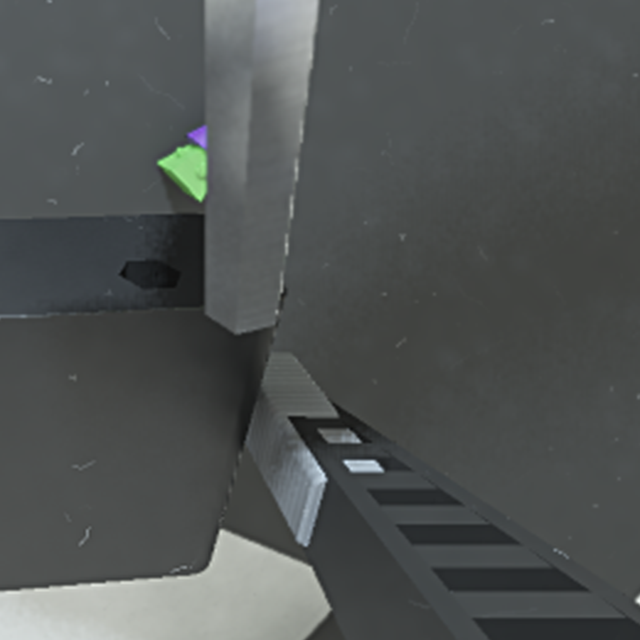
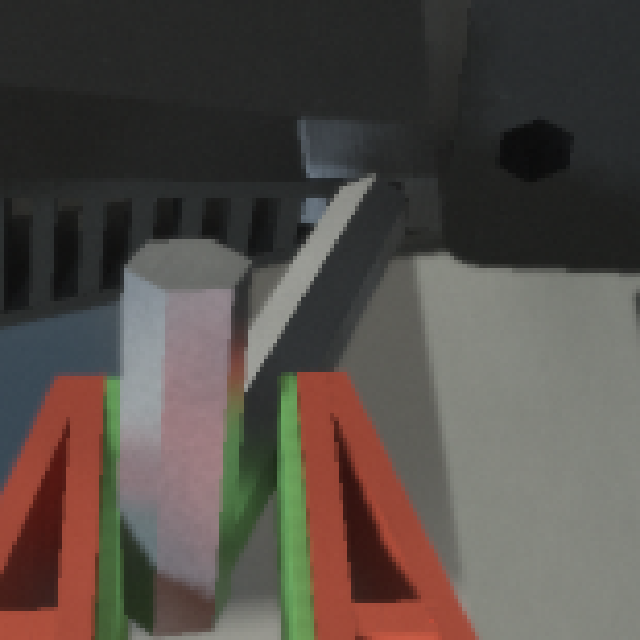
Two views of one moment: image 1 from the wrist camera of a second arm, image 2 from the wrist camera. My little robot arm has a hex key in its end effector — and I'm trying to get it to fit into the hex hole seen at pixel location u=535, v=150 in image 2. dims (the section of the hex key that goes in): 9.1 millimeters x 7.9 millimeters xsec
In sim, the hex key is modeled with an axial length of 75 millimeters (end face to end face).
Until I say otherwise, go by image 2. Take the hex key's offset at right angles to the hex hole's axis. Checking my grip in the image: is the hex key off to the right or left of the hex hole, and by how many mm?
Left, 19 mm

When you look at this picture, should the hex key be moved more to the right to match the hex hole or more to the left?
right

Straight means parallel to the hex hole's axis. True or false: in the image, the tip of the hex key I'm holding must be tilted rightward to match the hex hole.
False

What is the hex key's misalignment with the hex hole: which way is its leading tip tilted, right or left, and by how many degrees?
Right, 12 degrees

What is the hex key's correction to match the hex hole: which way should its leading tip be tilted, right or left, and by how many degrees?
Left, 12 degrees

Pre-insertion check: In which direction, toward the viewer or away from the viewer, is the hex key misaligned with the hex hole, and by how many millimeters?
Away from the viewer, 2 mm

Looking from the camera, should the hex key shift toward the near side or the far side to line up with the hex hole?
Near side

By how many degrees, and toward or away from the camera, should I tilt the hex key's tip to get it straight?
18 degrees, toward the camera.

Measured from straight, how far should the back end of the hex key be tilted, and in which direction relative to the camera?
18°, away from the camera

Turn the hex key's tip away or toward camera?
toward
